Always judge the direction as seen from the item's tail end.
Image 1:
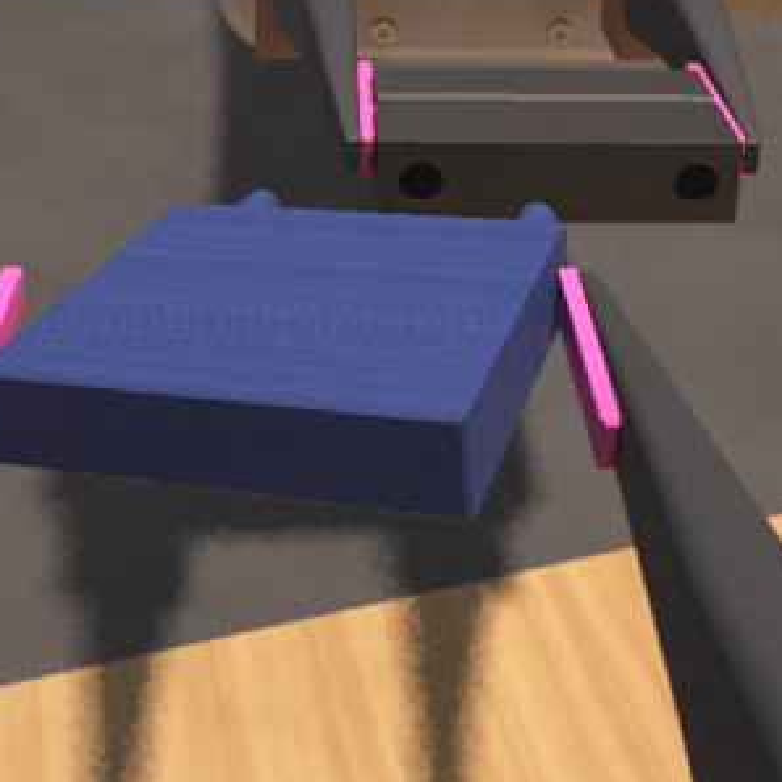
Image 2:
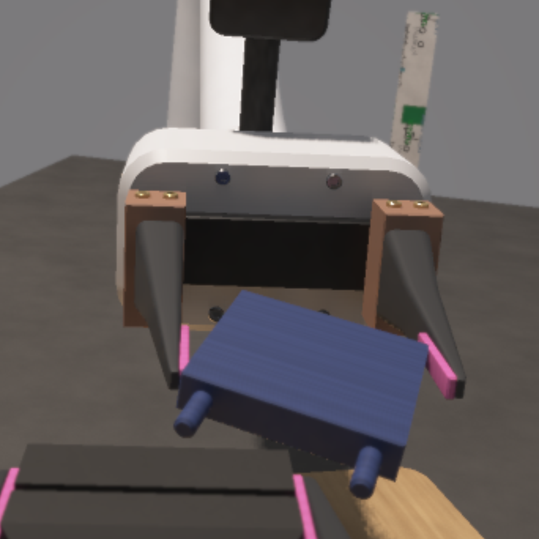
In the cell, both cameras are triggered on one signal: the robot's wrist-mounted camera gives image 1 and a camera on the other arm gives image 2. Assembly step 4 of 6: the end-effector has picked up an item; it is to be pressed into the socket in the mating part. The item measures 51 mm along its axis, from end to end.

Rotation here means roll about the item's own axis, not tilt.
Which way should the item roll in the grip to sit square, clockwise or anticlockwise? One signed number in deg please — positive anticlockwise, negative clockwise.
-5.8
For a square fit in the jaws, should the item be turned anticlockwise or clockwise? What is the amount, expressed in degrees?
clockwise, 5.8°
